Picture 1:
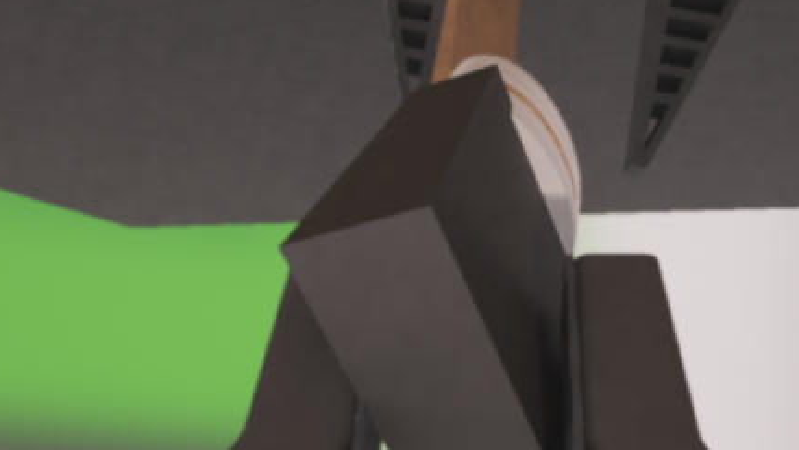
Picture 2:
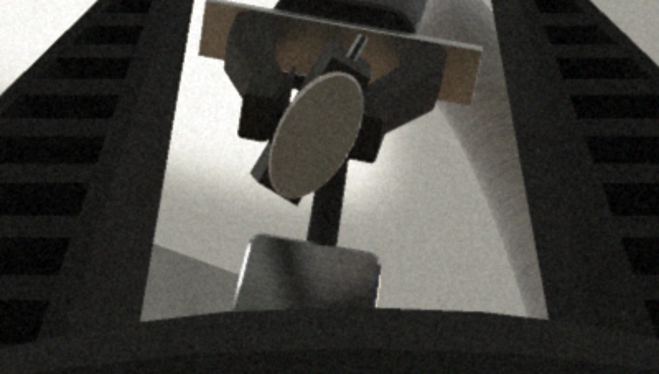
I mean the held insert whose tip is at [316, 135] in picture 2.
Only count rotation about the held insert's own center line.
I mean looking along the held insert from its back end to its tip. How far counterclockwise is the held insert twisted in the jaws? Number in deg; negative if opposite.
20

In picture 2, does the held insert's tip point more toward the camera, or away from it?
toward

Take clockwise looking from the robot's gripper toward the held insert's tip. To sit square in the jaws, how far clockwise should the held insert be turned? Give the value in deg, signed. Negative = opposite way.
20

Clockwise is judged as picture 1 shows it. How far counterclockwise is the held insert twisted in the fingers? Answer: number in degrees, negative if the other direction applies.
20

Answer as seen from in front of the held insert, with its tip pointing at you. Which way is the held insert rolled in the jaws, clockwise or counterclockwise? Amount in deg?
clockwise, 20°
